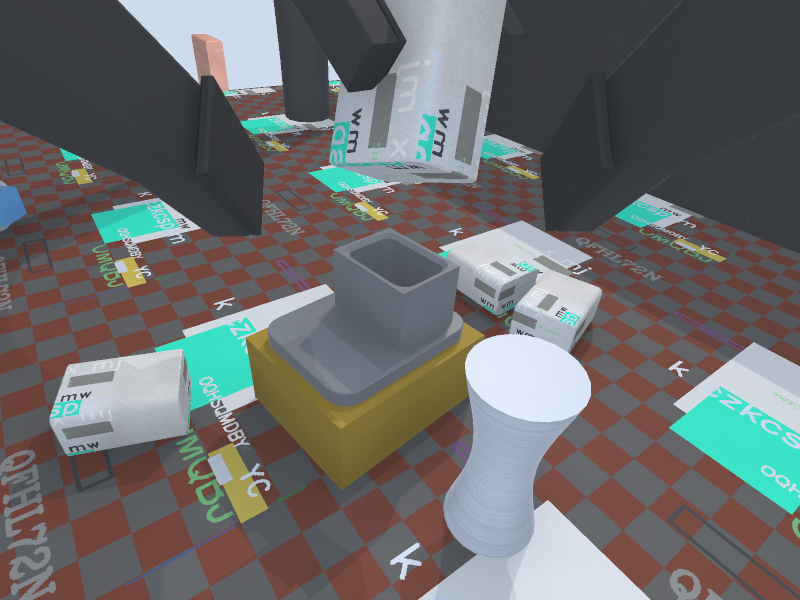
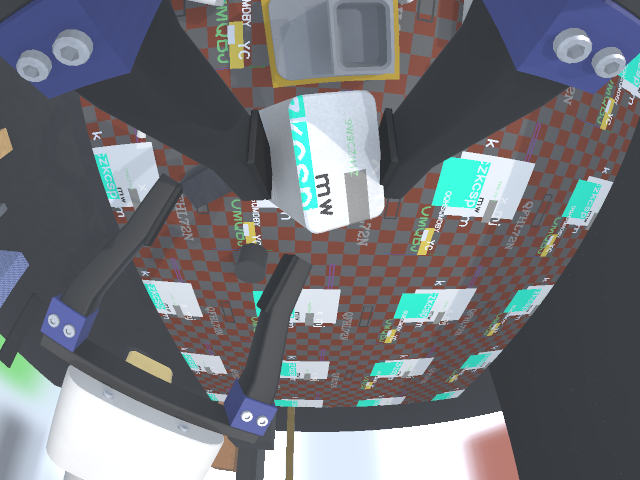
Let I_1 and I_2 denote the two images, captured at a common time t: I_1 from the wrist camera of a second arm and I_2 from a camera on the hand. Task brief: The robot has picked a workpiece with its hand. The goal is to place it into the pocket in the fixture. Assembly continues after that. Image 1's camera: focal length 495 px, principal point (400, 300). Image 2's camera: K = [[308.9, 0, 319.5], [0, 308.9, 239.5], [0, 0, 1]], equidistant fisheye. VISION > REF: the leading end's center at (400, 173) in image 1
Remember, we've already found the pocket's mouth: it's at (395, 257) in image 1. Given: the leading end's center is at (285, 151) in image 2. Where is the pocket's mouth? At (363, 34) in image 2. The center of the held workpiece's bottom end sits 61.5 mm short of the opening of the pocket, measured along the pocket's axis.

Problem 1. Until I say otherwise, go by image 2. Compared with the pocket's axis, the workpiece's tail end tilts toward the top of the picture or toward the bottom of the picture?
Up
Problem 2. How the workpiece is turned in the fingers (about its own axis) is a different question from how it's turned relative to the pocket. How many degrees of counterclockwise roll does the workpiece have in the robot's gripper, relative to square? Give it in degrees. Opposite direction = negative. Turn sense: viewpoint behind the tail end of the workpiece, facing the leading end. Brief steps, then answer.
Across its leading end, its midline runs from (279, 109) to (292, 193)
Square in the fingers, that would run from (284, 108) to (287, 194)
So it's rolled about 7° counterclockwise
=> 7
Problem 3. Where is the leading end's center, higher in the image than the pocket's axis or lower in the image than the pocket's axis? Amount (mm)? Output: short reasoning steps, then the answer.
Leading end at (285, 151), pocket at (363, 34)
Gap along the axis ≈ 61.5 mm
Pushed straight in, it lands at (294, 110)
Its miss has a component of 77.0 px toward the bottom of the picture
Scale that way ≈ 1.69 px/mm
Offset = 77.0 / 1.69 = 45.6 mm
=> Lower, 45.6 mm
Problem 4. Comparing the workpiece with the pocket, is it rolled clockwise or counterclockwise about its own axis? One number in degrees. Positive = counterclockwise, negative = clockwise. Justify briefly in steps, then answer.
Across its leading end, its midline runs from (279, 109) to (292, 193)
Matched to the pocket, that would run from (278, 109) to (293, 193)
So it's rolled about 1° clockwise
=> -1
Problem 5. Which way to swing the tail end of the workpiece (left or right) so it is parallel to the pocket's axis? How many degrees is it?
Left, 23°
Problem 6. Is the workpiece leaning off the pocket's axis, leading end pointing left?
Yes
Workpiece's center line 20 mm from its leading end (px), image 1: (411, 98)
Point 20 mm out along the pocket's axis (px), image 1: (398, 216)
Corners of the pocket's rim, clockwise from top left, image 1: (345, 250), (389, 232), (447, 265), (403, 286)
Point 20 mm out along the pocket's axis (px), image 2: (368, 36)
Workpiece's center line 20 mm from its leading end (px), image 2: (303, 154)
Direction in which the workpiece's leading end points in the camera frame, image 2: [-0.40, -0.30, 0.86]
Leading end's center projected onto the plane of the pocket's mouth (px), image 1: (390, 344)
